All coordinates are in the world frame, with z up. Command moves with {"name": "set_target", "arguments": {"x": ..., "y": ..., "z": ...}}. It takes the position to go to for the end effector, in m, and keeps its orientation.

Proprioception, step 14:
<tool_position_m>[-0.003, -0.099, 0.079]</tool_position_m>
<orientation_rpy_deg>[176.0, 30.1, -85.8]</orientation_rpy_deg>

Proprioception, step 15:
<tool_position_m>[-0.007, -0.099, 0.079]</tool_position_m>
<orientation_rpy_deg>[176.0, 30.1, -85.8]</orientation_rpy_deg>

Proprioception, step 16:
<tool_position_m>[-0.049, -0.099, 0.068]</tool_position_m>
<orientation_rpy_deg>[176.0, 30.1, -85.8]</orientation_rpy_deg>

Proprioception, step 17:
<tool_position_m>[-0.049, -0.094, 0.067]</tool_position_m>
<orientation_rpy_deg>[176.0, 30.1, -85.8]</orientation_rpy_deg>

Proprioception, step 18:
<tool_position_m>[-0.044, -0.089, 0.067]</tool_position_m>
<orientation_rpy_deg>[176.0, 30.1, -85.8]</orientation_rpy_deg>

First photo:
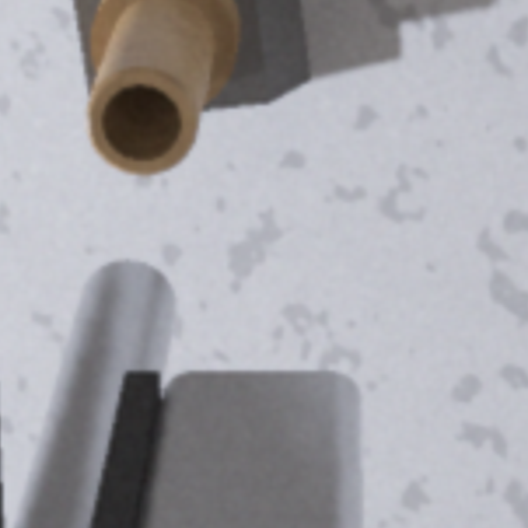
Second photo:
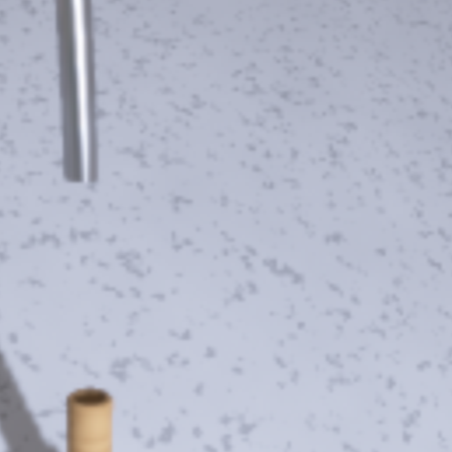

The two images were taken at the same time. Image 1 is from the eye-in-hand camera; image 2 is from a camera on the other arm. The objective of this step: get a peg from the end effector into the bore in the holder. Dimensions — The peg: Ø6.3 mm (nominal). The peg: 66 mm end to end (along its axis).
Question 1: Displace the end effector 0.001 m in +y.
{"name": "set_target", "arguments": {"x": -0.044, "y": -0.088, "z": 0.067}}
